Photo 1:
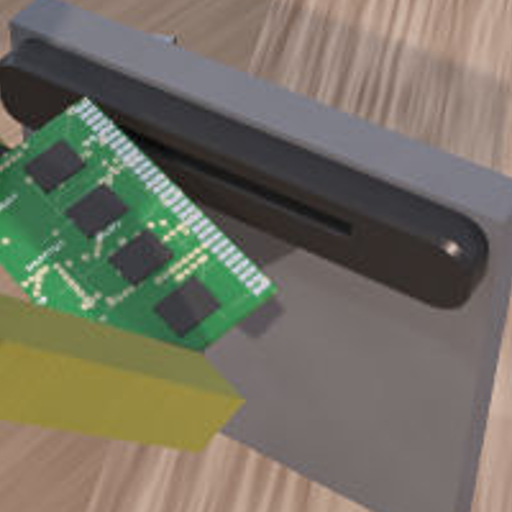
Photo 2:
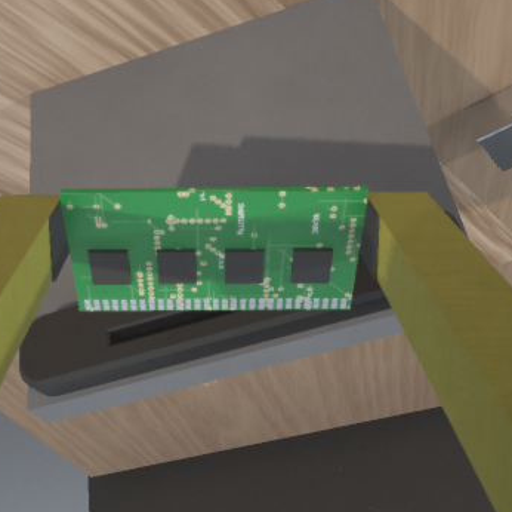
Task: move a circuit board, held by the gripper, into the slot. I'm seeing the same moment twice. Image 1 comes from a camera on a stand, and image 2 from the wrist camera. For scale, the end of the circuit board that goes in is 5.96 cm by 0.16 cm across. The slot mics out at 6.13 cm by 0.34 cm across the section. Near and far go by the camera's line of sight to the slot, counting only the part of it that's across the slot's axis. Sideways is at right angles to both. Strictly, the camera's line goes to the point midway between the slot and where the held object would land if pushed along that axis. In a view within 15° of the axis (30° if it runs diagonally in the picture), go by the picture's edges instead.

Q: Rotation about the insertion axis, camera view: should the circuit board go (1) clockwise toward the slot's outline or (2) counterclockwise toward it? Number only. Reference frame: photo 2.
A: 2

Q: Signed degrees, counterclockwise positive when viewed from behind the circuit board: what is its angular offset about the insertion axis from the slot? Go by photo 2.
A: -5.4

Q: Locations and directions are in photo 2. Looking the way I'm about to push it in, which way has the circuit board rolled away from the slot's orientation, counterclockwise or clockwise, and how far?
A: Clockwise, 5.4°.

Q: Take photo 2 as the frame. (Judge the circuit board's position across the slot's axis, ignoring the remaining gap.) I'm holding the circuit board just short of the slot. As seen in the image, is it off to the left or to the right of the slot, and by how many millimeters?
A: To the right, 1.1 mm

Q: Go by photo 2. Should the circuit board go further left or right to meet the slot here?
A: left

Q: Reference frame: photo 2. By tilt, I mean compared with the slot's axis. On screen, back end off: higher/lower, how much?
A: Higher, 16.6°

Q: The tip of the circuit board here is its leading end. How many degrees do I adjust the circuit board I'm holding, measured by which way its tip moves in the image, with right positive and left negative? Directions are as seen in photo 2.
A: 16.8°

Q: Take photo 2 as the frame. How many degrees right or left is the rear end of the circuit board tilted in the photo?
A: 16.8° right.

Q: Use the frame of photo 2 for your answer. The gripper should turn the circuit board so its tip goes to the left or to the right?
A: So the tip goes to the right.

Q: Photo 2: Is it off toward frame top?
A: No
